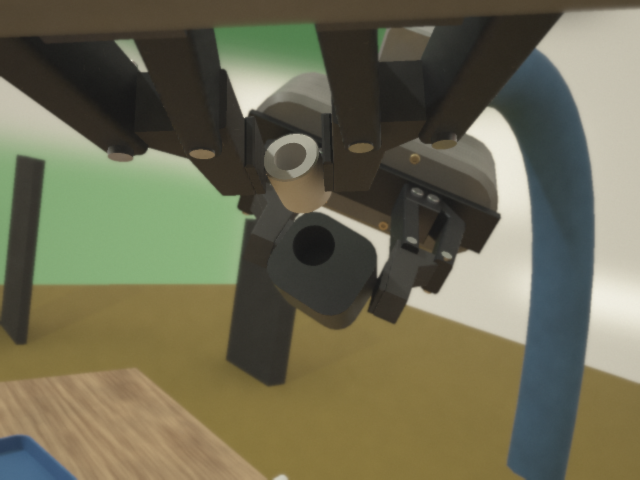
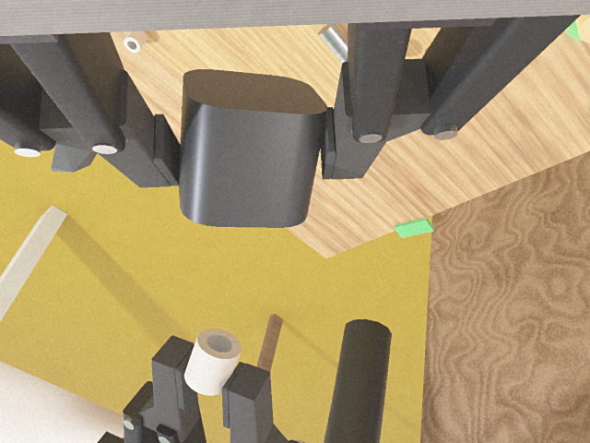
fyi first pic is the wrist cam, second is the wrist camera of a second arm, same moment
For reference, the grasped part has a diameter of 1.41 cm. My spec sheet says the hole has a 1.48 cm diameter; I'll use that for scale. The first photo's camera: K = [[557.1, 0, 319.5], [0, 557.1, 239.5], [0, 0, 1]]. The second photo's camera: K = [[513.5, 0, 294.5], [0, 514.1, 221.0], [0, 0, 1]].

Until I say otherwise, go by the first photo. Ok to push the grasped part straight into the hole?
No. Swing the grasped part's tail end 5° right and 13° to the near side, pivoting on its leading end. Move the grasped part 3.1 mm left and 1.4 mm to the far side. Then push it straight in.
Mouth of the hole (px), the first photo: [313, 245]
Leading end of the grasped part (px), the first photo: [306, 190]
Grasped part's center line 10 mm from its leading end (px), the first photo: [295, 168]
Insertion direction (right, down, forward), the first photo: [0.10, 0.31, 0.94]
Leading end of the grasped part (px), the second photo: [219, 343]
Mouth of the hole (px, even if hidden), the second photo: [222, 203]
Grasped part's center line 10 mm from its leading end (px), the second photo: [210, 368]
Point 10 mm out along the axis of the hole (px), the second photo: [219, 235]
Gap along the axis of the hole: 48.2 mm
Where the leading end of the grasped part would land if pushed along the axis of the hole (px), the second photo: [234, 206]
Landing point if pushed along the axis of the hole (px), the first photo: [323, 245]

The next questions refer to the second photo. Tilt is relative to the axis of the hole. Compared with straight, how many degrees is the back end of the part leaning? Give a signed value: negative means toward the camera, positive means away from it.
-6°
